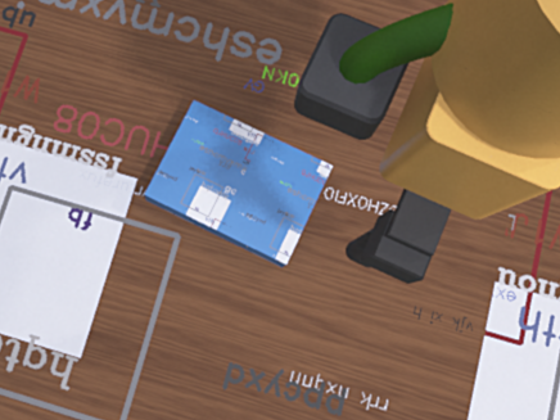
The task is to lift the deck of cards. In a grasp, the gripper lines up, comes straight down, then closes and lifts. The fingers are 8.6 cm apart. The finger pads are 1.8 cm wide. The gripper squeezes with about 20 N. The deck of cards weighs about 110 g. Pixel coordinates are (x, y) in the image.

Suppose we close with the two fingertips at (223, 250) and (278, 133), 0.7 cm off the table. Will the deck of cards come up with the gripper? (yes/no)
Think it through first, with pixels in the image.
Way in: clear.
The fingers overlap it by 1.2 cm from their tips.
Width at the pads: 7.0 cm
Once gripped, the pads press on it head-on.
Weight: about 110 g
Center of mass: (237, 183), 1.0 cm horizontally from the middle of where it's gripped
The pads can hold that.
Answer: yes
